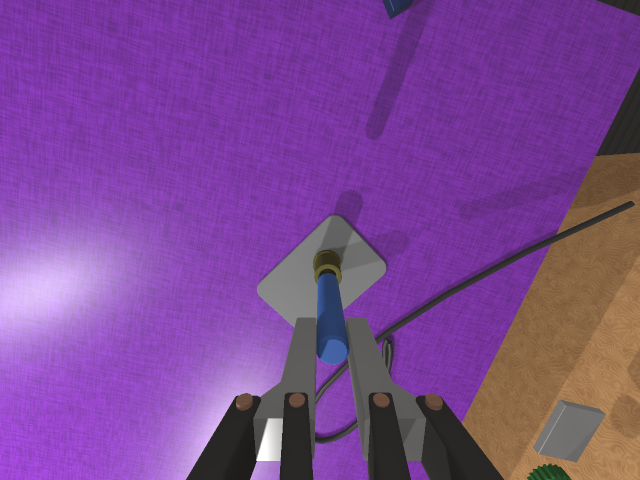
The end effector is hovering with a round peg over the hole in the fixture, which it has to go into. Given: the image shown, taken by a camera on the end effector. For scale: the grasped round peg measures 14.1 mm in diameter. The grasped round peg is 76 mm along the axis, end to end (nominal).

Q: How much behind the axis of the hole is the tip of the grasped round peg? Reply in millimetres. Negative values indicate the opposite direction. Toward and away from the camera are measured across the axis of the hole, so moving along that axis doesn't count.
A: -8.7
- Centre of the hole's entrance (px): (328, 277)
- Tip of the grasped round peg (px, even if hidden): (327, 282)
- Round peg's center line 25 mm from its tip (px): (329, 297)
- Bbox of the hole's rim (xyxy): [319, 268, 336, 285]
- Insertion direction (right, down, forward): [0.00, -0.23, 0.97]
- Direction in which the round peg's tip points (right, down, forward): [0.00, -0.23, 0.97]
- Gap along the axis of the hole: 31.7 mm
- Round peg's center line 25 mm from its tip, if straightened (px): (329, 297)
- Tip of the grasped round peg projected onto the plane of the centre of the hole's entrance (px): (326, 267)
